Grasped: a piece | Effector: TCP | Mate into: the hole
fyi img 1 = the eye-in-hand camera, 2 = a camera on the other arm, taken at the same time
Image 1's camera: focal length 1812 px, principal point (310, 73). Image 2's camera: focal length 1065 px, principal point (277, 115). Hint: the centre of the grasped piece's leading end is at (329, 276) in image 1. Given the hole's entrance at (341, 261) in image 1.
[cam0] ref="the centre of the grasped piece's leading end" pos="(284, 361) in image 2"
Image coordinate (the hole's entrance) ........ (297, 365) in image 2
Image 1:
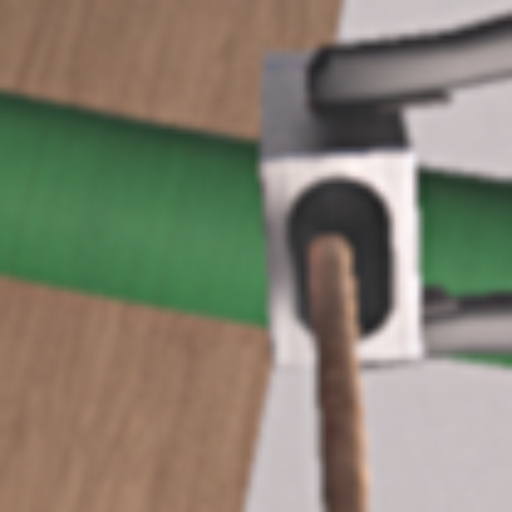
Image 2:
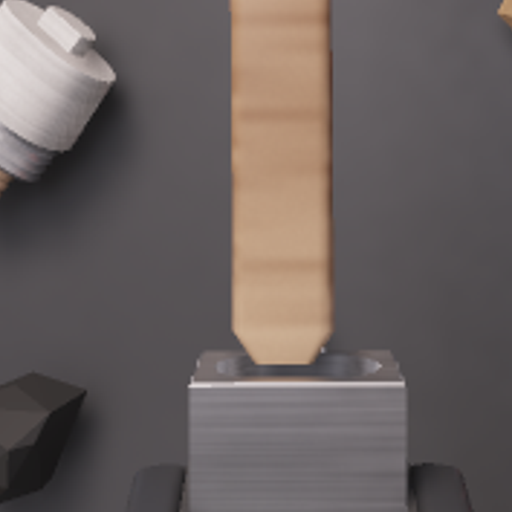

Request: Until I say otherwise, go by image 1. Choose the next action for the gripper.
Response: It's lined up and straight, so slide it straight in.
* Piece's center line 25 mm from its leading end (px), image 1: (336, 372)
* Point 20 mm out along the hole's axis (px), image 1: (348, 335)
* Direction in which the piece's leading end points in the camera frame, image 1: [-0.02, -0.28, 0.96]
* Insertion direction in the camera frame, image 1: [-0.02, -0.28, 0.96]
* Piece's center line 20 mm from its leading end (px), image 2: (282, 205)
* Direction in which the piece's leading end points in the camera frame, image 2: [0.01, 1.00, 0.00]
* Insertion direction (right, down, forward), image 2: [0.01, 1.00, 0.01]
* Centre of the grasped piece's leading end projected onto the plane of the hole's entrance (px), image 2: (284, 363)
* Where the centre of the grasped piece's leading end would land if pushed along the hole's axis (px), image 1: (329, 275)
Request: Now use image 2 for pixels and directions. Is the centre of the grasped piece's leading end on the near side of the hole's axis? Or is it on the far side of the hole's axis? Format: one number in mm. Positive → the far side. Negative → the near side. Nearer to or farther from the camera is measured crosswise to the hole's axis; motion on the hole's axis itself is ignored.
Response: 1.4
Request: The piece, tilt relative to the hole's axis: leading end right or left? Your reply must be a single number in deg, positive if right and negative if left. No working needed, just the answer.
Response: 0
